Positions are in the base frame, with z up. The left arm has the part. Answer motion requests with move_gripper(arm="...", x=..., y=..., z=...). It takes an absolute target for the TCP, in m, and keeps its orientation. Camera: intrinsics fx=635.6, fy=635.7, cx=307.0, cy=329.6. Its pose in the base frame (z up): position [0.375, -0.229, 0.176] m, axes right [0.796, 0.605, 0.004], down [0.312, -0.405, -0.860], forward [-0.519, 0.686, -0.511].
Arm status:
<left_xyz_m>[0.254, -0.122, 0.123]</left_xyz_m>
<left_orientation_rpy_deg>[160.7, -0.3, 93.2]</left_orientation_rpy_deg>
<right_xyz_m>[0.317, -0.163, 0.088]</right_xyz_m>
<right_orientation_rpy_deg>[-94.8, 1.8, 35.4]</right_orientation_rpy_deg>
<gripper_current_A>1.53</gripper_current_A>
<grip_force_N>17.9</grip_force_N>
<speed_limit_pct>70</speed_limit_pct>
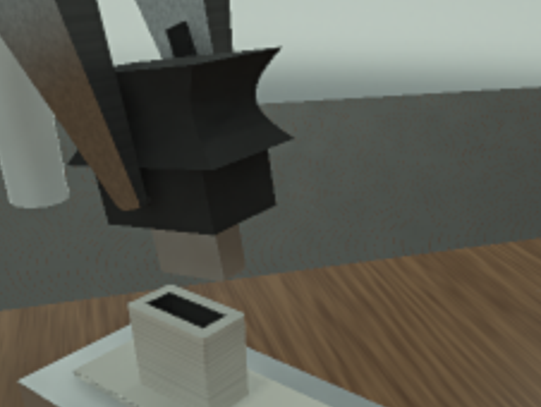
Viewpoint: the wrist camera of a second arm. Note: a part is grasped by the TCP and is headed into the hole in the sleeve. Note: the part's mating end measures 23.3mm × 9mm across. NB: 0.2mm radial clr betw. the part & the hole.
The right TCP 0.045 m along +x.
move_gripper(arm="right", x=0.362, y=-0.163, z=0.088)
